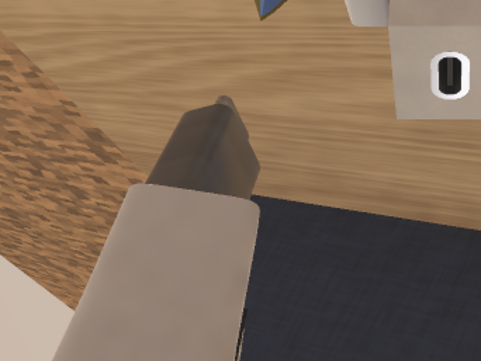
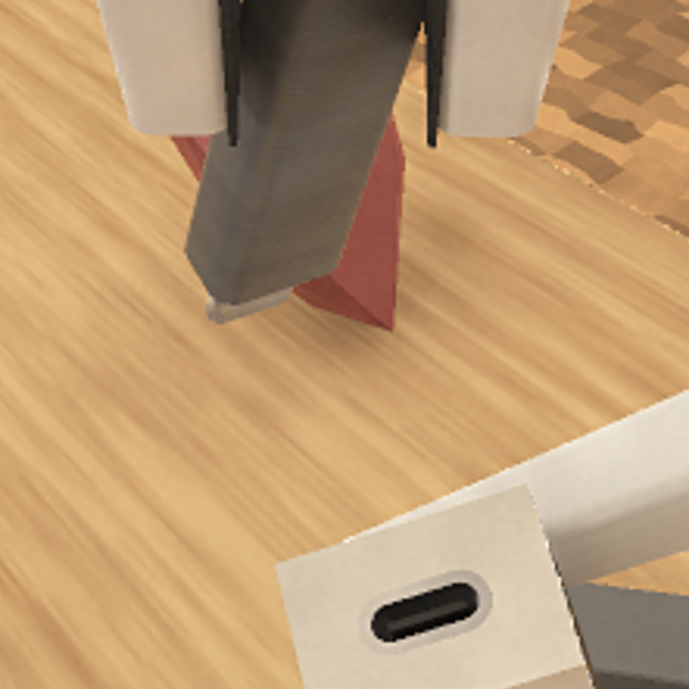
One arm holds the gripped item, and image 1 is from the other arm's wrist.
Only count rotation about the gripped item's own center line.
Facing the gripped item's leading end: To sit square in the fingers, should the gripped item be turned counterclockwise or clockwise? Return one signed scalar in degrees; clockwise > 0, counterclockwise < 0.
-30.3
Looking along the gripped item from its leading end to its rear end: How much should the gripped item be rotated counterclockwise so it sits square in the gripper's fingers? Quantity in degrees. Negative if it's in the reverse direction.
+30.3
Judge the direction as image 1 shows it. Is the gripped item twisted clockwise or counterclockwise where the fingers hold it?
counterclockwise
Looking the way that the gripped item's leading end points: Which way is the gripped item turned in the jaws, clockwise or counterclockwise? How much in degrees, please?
counterclockwise, 30.3°
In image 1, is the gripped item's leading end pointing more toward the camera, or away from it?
away
